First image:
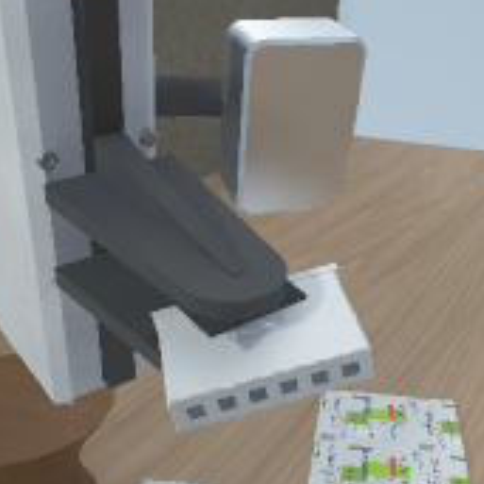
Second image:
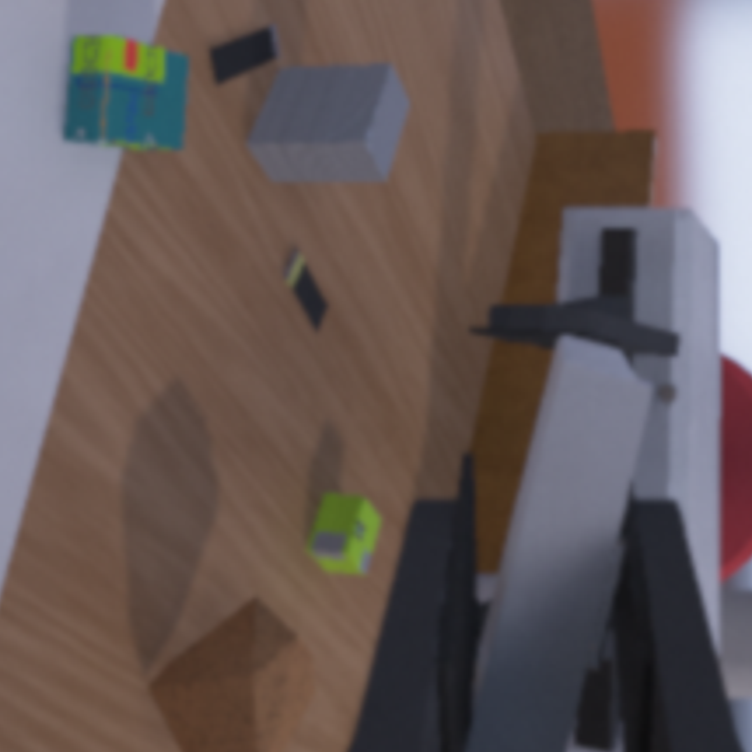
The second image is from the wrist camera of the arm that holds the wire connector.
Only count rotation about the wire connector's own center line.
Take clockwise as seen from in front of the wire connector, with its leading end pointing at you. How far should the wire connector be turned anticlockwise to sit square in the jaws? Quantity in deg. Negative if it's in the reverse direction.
-15

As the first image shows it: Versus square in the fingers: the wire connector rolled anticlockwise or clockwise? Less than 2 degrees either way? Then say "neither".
anticlockwise

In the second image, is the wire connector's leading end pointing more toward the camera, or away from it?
away

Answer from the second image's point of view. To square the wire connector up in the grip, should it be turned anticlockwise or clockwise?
anticlockwise
